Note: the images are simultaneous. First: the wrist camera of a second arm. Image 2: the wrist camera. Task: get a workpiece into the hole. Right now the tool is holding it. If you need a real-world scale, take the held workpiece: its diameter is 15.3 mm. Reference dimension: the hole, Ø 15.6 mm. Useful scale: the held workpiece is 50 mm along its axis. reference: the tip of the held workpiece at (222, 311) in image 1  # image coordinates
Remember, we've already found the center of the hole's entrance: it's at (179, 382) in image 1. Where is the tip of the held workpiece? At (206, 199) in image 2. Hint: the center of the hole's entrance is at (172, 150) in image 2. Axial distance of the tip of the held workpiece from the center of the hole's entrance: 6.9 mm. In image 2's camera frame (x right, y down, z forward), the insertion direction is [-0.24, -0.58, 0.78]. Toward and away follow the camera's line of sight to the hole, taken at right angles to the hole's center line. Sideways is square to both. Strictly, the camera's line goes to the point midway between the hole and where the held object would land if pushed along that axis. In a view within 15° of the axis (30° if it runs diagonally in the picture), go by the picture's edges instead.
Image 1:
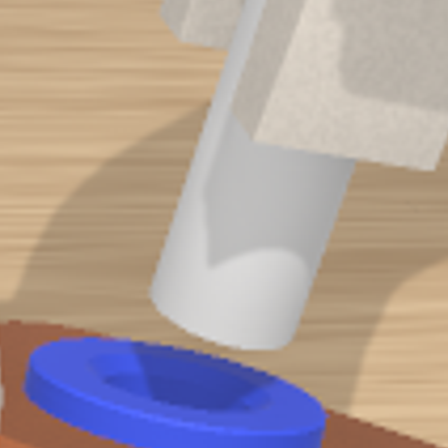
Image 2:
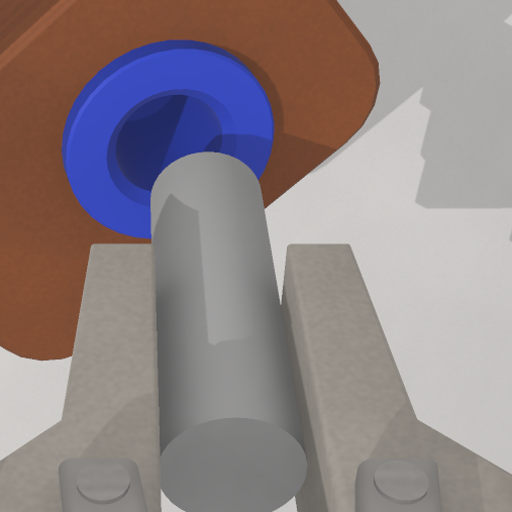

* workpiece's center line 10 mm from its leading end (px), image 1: (252, 223)
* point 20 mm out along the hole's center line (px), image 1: (221, 185)
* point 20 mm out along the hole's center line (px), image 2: (215, 228)
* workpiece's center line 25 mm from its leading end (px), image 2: (217, 315)
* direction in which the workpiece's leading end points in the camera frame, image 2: [0.00, -0.61, 0.79]
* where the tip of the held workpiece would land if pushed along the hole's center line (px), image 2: (191, 174)
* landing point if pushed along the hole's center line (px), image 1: (208, 377)

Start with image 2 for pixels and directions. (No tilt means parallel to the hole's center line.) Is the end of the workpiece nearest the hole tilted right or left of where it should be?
right

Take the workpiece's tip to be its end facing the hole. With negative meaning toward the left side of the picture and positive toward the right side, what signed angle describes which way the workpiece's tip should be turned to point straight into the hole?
-13°

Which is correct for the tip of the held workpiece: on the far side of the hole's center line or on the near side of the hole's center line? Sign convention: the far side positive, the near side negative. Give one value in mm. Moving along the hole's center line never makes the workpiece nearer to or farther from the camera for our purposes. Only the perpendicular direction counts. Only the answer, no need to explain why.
5.2

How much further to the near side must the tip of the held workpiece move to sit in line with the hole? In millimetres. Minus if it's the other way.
5.2

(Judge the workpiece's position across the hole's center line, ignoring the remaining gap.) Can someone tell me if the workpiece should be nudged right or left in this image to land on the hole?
It should be nudged left.

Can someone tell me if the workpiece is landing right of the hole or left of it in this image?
It's landing right of it.
